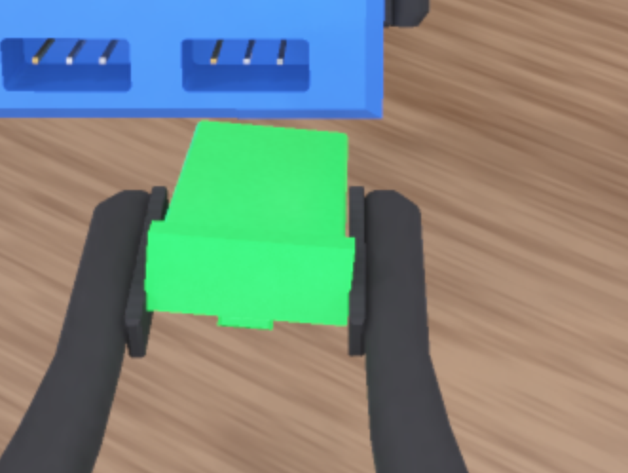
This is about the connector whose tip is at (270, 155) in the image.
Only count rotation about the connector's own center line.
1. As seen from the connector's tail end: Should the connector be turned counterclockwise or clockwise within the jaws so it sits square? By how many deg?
counterclockwise, 5 deg
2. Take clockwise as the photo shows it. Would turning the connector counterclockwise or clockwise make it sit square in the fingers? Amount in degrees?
counterclockwise, 5 deg
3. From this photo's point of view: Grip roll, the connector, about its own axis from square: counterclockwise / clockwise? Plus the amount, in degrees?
clockwise, 5 deg
